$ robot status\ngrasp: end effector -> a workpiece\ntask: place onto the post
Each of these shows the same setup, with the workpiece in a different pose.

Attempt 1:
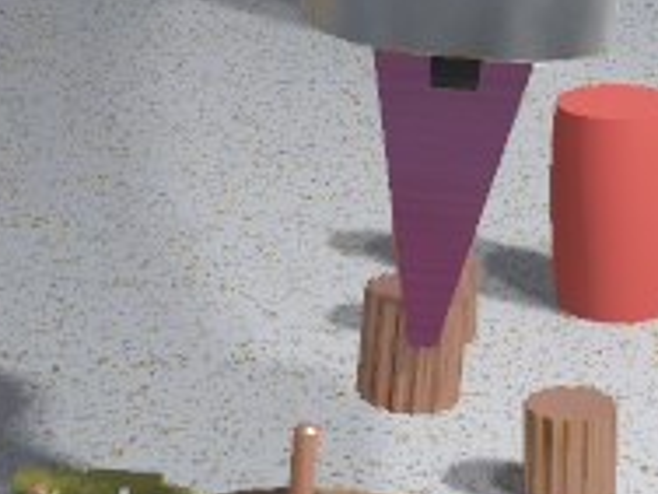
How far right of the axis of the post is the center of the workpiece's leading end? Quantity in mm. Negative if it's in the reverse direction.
20
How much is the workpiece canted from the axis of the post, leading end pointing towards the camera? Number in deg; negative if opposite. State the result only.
0
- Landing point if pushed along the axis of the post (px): [407, 395]
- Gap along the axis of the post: 0 mm

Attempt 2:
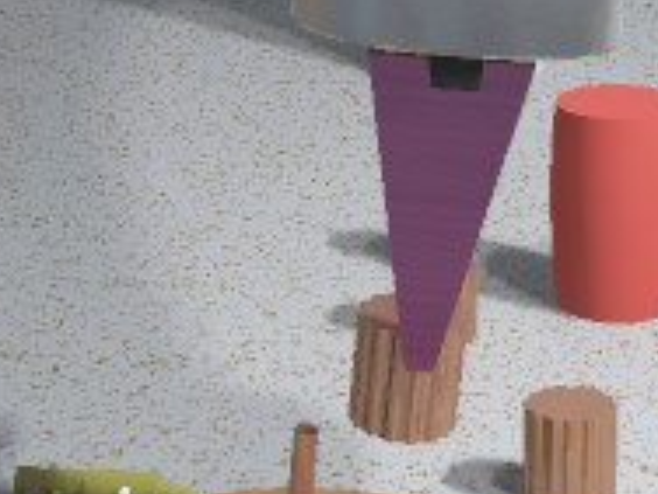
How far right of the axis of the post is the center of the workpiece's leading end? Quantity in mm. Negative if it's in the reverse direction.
19
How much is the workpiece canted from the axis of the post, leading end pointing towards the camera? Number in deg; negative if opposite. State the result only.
-3
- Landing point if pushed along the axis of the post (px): [400, 435]
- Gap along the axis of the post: 3 mm

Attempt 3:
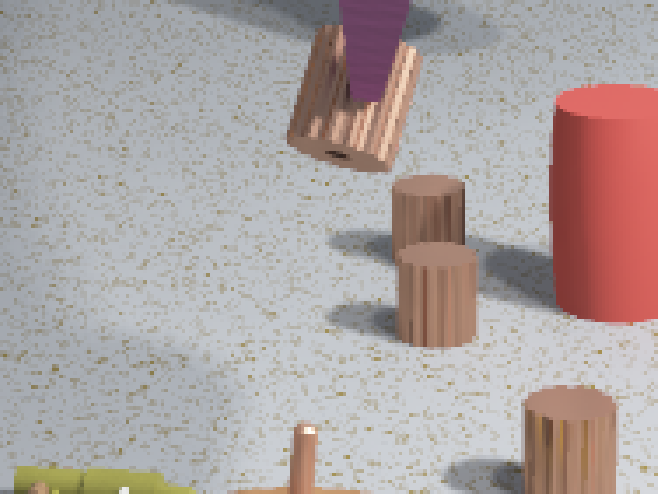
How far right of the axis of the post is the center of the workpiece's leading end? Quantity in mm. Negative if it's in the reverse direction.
2
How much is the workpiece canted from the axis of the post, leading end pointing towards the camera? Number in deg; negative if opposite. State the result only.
30
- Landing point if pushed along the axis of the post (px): [315, 425]
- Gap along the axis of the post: 57 mm

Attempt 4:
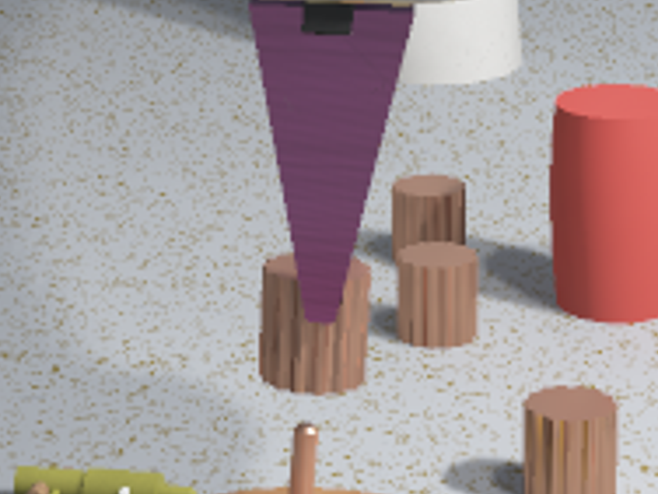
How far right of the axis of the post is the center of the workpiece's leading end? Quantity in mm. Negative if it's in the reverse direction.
0
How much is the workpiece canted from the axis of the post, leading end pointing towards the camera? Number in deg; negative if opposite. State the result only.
2
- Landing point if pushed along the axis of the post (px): [308, 417]
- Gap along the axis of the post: 9 mm

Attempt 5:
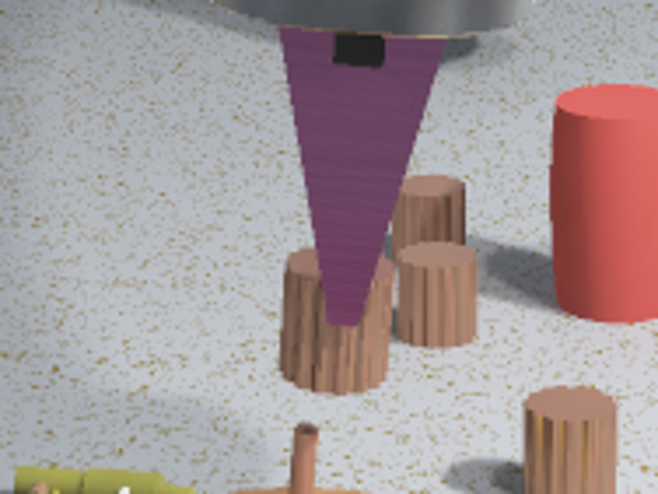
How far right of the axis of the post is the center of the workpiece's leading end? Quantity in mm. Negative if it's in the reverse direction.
4
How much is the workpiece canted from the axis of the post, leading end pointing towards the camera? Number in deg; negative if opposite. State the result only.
-3
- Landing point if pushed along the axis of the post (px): [327, 432]
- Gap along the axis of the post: 13 mm

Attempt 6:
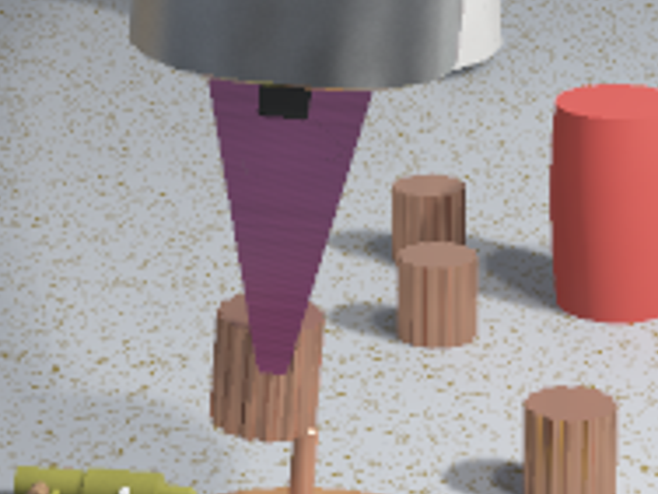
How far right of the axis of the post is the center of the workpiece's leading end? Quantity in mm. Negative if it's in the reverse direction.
-9
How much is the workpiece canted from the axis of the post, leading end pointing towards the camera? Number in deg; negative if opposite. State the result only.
-2
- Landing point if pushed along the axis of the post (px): [262, 421]
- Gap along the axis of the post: 0 mm

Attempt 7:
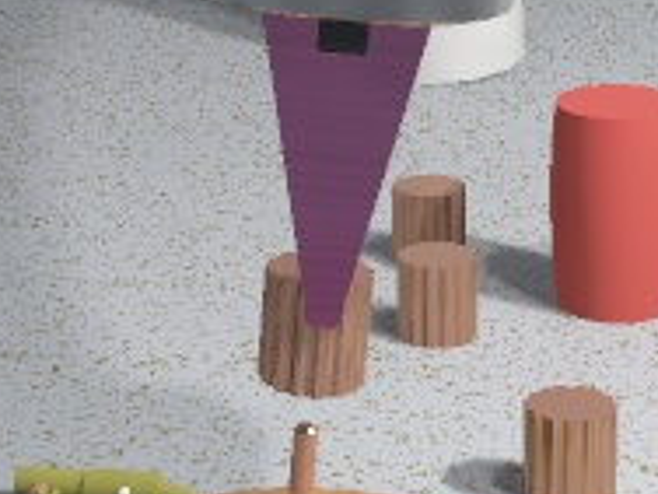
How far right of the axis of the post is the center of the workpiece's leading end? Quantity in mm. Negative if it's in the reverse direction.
0
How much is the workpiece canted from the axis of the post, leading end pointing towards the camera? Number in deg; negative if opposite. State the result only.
0
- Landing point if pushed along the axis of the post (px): [306, 424]
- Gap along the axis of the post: 10 mm

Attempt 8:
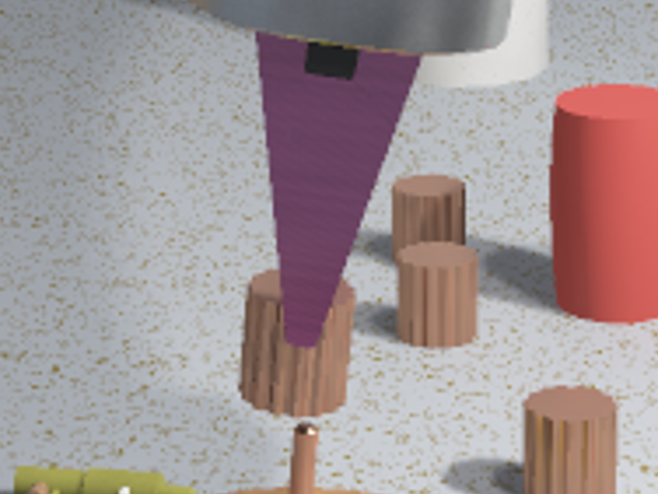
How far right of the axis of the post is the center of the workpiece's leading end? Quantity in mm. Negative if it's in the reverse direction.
-3
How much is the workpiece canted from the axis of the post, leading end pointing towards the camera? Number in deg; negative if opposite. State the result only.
-2
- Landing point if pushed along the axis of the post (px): [289, 422]
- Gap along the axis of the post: 6 mm
